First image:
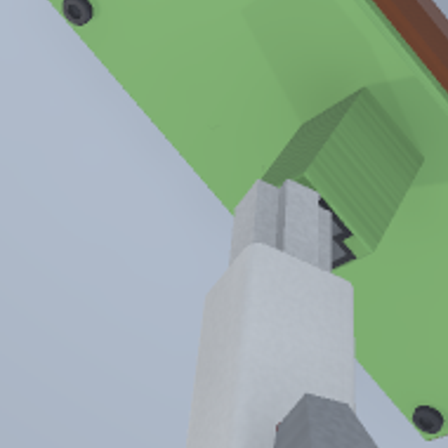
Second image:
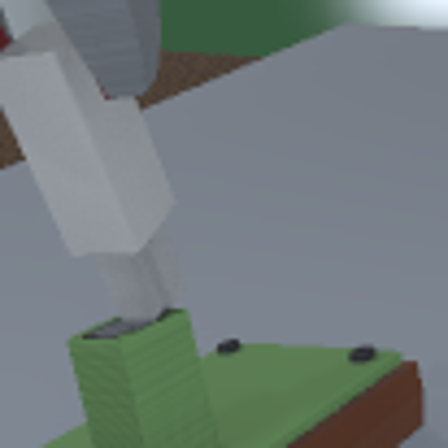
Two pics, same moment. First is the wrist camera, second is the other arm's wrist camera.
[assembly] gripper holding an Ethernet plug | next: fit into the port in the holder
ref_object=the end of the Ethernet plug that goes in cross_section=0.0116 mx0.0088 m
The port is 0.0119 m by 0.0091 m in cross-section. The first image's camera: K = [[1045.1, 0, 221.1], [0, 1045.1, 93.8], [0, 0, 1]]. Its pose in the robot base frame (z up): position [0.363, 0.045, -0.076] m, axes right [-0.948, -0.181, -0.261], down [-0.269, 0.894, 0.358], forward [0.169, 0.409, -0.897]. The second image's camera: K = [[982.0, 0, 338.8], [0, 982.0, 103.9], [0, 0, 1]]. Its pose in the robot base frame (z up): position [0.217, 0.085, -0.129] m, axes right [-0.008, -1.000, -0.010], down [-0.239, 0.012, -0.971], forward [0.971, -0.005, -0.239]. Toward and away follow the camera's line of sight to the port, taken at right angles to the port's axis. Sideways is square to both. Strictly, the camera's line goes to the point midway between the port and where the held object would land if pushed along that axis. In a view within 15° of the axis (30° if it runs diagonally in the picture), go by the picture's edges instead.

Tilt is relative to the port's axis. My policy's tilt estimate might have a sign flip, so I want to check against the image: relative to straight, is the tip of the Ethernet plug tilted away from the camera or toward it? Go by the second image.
The tip is tilted away from the camera.
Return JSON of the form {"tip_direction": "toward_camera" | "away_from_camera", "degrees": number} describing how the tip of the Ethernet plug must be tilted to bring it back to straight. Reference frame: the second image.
{"tip_direction": "toward_camera", "degrees": 20.1}
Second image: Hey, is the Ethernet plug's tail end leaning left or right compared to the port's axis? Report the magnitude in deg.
8.2° left
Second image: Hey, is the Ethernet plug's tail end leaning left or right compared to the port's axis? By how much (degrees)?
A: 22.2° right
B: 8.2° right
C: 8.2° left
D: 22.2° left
C
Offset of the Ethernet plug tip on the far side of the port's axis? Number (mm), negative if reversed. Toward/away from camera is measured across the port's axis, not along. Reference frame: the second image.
+1.5
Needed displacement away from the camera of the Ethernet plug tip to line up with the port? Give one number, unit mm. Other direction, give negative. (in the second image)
-1.5
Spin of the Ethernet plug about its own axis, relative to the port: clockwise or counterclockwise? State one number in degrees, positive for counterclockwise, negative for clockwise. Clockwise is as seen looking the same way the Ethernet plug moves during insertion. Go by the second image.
+15.0
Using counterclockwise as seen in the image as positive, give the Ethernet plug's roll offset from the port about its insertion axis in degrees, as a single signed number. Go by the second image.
15.0
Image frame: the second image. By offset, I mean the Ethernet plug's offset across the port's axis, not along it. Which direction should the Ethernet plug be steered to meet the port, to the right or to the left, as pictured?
It should be steered to the left.
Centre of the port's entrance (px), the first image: (303,231)
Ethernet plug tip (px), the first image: (282,209)
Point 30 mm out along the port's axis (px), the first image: (209,377)
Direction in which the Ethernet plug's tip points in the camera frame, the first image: [0.09, -0.61, 0.79]
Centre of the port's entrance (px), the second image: (127,323)
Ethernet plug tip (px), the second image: (154,299)
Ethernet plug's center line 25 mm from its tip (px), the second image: (103,179)
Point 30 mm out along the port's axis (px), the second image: (86,153)
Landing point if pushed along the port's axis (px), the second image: (157,312)
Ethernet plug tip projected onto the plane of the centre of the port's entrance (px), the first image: (289,199)
